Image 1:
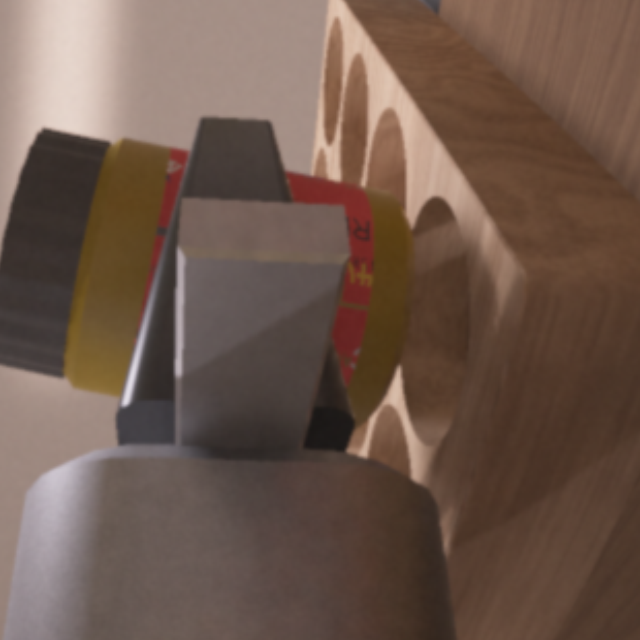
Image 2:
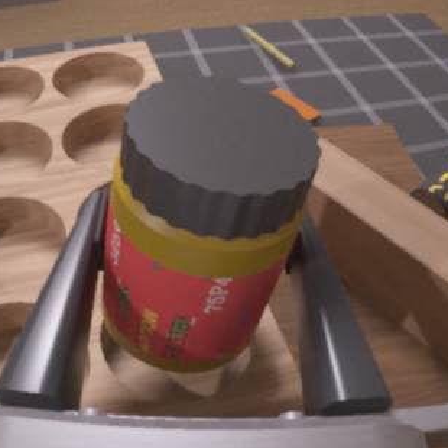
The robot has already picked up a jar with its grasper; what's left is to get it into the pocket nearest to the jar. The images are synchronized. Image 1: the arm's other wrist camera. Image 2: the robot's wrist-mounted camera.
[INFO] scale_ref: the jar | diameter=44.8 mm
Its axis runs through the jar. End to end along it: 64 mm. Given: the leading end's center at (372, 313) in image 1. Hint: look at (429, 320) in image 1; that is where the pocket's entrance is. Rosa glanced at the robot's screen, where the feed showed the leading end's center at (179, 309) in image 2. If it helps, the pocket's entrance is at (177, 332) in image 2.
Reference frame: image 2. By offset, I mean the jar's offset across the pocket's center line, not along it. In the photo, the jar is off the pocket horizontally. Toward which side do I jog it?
The left side
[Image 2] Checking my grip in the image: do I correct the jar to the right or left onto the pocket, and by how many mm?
Left, 1 mm
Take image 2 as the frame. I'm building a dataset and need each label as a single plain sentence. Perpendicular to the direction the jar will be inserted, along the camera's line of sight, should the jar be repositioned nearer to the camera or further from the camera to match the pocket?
It should be repositioned nearer to the camera.
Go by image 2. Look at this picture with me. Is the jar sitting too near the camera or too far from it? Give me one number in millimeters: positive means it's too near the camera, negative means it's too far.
-1 mm
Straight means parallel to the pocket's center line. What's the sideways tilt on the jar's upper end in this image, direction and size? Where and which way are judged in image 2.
Right, 9°
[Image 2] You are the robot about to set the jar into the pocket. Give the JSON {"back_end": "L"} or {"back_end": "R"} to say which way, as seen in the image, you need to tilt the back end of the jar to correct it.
{"back_end": "L"}
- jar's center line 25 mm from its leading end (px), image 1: (238, 290)
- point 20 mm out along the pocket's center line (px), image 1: (322, 318)
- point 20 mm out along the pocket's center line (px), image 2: (176, 293)
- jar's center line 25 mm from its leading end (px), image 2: (193, 251)
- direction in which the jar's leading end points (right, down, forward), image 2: [-0.19, 0.81, 0.56]
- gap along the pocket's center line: 11 mm
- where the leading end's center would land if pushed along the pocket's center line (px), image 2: (179, 329)
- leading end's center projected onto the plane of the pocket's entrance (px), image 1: (429, 313)
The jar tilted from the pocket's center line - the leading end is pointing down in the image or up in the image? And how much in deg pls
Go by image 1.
7° down
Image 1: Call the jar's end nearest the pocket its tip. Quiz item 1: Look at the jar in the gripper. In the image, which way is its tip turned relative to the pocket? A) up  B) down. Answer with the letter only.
B
